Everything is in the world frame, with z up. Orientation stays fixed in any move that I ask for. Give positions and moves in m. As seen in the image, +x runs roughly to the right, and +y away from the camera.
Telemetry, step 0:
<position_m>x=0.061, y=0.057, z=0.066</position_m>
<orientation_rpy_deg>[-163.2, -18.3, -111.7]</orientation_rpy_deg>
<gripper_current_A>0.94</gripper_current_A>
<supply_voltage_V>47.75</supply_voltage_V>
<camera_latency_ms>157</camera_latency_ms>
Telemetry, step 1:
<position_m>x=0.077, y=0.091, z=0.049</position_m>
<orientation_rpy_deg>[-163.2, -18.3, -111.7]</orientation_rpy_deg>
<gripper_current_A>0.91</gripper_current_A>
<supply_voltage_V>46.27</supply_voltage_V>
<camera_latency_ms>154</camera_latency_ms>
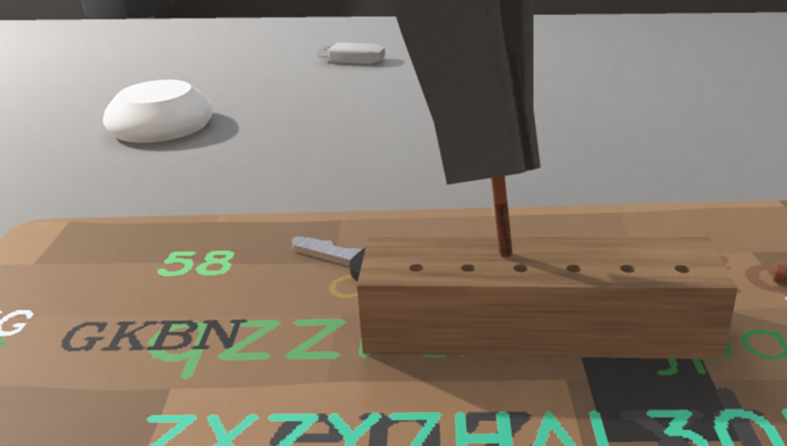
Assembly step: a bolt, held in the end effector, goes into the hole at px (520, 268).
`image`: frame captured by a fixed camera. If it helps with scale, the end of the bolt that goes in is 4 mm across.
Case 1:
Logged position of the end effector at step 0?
x=0.061, y=0.057, z=0.066
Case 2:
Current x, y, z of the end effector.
x=0.077, y=0.091, z=0.049
